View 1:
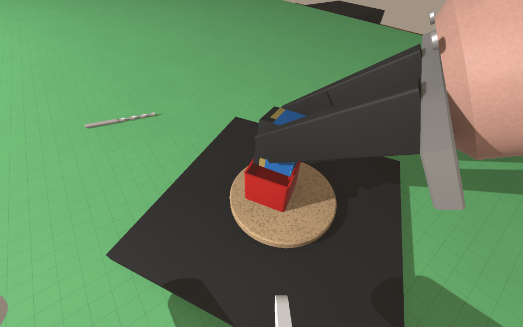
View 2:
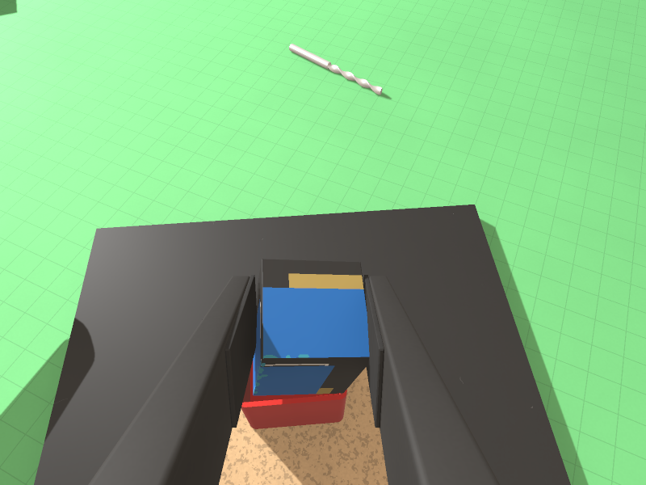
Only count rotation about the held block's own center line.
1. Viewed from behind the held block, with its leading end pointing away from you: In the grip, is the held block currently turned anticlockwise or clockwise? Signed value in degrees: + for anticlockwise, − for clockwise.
4
